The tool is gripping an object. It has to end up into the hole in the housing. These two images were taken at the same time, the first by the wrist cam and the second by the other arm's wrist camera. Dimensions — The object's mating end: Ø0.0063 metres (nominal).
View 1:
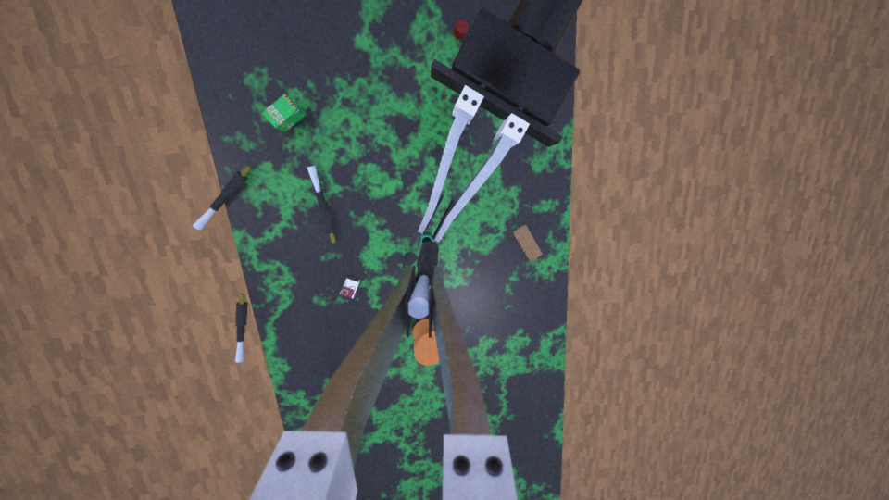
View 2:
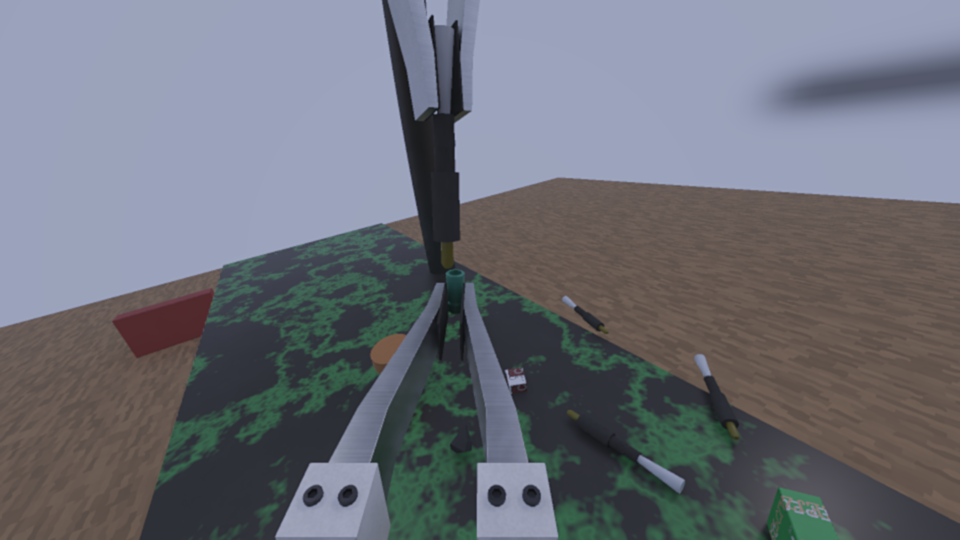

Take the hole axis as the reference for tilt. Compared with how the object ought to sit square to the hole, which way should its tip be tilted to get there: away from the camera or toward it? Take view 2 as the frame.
Away from the camera
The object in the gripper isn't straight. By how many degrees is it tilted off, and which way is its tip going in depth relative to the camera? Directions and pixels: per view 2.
7°, tip toward the camera
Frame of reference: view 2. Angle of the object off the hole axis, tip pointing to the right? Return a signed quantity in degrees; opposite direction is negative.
-1
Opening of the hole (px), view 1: (426, 241)
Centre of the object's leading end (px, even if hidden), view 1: (431, 243)
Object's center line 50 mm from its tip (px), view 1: (426, 265)
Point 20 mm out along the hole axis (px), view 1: (426, 245)
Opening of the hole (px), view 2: (455, 272)
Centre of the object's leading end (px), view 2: (447, 267)
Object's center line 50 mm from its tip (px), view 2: (445, 168)
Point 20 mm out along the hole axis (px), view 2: (454, 236)
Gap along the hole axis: 3 mm
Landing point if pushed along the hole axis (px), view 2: (448, 272)
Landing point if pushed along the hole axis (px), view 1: (430, 243)
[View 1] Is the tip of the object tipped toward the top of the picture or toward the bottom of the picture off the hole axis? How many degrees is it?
Up, 7 degrees
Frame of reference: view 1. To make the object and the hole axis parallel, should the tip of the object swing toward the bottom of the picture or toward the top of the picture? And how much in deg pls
Down, 7 degrees
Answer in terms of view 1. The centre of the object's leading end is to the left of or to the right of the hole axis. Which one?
Right
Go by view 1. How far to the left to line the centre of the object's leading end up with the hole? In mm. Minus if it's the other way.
4
